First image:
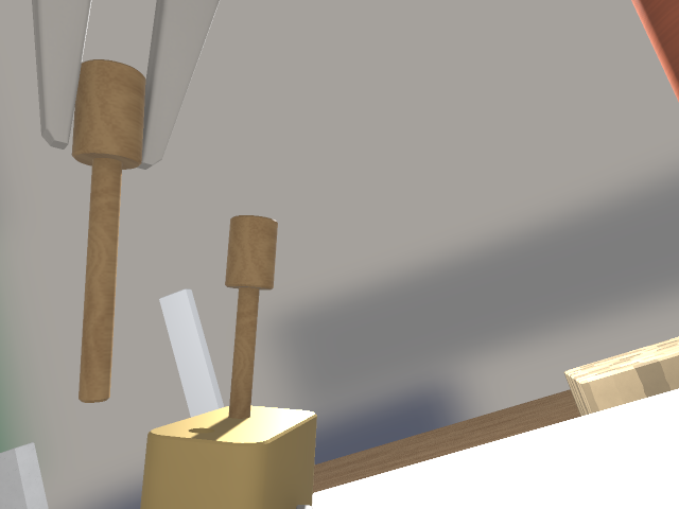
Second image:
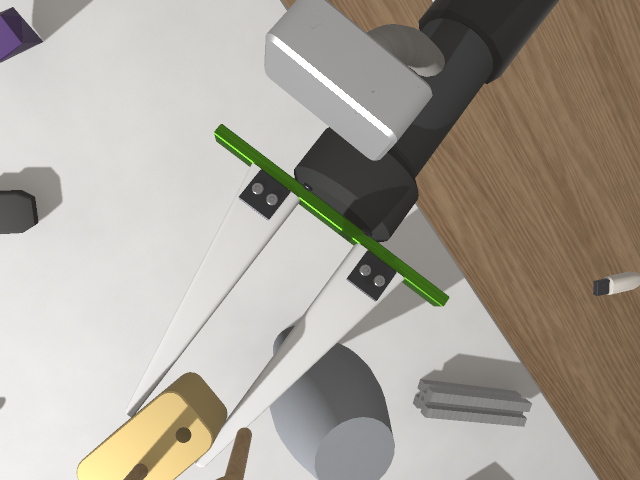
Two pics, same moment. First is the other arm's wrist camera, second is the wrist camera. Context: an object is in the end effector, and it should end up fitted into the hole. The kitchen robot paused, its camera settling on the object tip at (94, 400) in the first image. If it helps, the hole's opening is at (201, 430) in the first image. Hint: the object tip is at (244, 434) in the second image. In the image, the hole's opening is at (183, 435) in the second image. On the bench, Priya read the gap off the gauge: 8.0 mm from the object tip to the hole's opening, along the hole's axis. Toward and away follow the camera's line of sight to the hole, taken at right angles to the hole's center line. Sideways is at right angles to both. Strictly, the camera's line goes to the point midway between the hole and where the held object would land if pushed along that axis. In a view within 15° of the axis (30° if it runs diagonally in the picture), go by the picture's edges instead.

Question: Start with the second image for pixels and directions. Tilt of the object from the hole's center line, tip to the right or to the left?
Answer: left

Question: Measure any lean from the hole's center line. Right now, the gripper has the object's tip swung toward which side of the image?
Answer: Left

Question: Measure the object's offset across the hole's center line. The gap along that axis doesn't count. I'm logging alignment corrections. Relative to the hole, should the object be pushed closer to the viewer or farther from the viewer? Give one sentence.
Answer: It should be pushed farther from the viewer.

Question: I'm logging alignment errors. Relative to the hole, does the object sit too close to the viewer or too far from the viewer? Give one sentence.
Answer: It sits too close to the viewer.

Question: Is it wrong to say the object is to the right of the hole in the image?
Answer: No

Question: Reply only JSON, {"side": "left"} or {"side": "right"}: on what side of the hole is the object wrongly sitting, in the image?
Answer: {"side": "right"}
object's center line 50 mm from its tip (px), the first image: (107, 155)
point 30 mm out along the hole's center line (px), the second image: (158, 469)
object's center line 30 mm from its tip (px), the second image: (235, 470)
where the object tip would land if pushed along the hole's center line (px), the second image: (247, 427)
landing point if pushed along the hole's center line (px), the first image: (89, 442)

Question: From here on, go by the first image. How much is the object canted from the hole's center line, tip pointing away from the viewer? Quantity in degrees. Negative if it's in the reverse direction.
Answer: 1
